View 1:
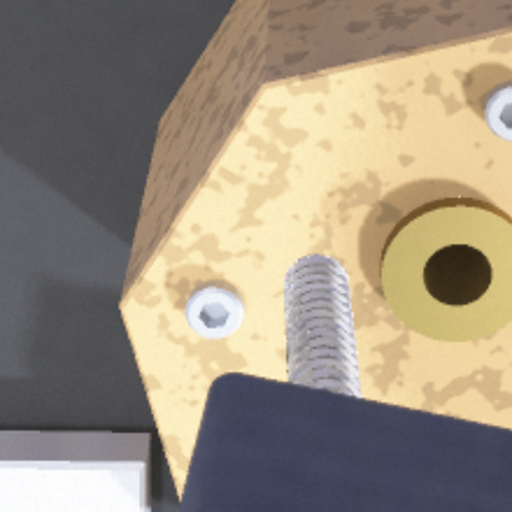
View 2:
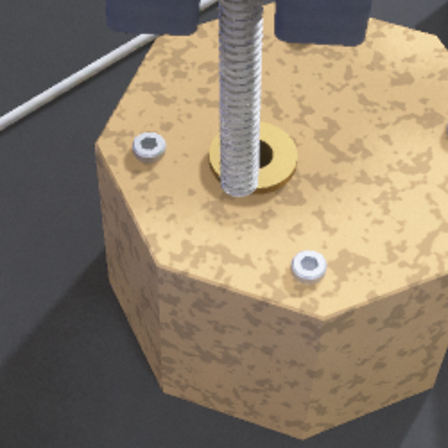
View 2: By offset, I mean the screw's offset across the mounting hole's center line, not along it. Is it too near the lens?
Yes
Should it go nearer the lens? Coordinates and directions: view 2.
No
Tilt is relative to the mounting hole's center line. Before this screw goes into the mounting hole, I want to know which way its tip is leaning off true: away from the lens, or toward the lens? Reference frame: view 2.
Toward the lens
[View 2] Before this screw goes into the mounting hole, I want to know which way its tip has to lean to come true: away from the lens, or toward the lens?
Away from the lens
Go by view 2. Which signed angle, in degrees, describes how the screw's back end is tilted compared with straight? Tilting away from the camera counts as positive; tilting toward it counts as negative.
+2°
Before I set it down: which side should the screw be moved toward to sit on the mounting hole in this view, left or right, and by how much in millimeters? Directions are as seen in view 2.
Right, 1.7 millimeters
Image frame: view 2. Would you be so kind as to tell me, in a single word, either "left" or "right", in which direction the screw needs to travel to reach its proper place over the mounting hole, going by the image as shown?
right
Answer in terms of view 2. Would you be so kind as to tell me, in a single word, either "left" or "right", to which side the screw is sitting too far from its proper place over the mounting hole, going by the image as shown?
left
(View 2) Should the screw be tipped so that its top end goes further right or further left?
right
